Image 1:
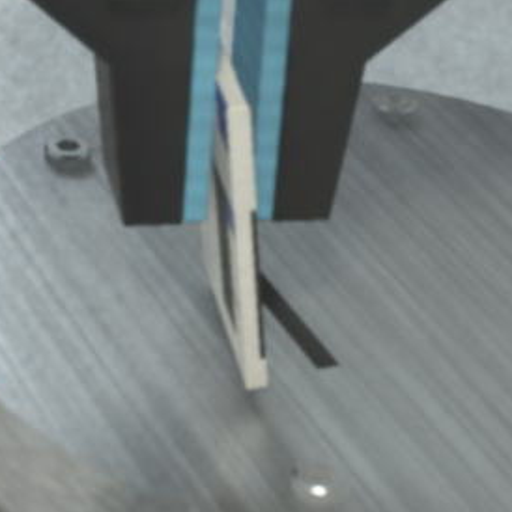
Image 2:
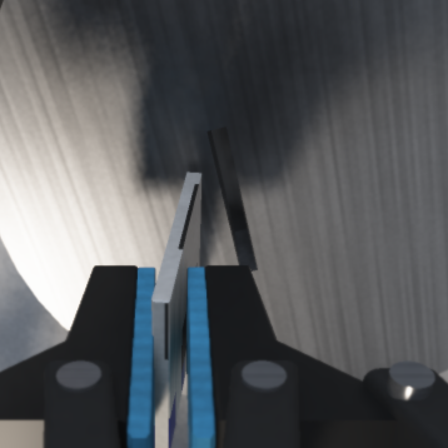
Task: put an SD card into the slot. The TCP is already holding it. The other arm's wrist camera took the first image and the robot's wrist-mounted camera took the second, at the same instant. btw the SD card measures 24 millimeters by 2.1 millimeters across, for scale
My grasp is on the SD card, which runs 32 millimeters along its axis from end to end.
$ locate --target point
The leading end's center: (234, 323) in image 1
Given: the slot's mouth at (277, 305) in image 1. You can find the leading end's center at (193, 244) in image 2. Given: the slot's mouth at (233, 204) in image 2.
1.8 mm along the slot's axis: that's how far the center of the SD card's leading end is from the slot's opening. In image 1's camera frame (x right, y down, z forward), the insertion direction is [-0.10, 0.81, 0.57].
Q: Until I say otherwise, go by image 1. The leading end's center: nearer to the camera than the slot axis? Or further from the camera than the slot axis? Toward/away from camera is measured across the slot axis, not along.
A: nearer
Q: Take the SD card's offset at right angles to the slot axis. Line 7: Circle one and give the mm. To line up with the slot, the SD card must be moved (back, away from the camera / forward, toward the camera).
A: Back, away from the camera, 7.1 mm
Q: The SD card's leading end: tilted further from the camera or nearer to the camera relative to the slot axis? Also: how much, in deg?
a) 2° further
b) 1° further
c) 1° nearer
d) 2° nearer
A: a
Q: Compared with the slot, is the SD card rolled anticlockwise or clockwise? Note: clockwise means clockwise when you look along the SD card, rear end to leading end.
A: clockwise
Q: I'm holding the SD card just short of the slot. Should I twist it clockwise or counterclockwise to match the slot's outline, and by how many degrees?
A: Counterclockwise, 14 degrees.
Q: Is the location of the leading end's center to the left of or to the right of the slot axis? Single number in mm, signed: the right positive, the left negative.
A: -4.3
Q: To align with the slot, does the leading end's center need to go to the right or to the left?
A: right
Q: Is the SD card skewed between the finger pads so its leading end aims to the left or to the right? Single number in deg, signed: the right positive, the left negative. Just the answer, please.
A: 8
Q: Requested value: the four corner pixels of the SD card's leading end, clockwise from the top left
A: (204, 264), (222, 261), (267, 387), (247, 390)
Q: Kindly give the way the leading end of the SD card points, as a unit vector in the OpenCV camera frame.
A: [0.05, 0.80, 0.59]
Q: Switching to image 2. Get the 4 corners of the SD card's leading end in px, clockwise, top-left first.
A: (187, 171), (201, 172), (198, 309), (185, 308)
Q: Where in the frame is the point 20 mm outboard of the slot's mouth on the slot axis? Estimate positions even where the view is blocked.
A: (245, 280)
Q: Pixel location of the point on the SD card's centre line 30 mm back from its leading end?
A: (163, 371)
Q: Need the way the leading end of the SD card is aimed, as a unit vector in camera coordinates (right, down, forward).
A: [0.14, -0.61, 0.78]
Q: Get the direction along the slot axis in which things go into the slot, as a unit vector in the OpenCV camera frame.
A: [-0.01, -0.62, 0.79]
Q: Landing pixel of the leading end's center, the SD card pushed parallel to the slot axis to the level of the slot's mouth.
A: (192, 238)
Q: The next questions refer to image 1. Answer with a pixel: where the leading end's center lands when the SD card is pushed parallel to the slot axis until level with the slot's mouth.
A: (232, 337)
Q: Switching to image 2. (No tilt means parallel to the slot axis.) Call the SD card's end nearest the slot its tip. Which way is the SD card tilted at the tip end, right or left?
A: Right
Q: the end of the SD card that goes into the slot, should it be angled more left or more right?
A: left
